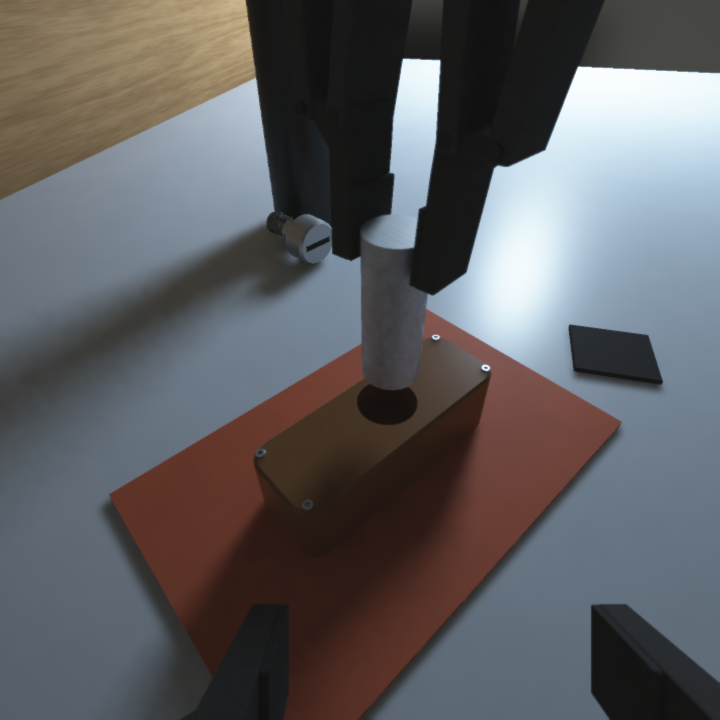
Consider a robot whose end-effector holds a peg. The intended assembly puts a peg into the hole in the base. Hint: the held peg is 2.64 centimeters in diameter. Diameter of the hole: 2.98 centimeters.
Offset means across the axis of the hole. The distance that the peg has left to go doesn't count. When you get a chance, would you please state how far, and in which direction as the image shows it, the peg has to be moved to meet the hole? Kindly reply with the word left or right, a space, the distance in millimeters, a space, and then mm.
left 1.0 mm

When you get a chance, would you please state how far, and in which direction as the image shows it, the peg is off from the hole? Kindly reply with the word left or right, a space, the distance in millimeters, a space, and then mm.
right 1.0 mm

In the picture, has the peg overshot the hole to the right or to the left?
It has overshot to the right.
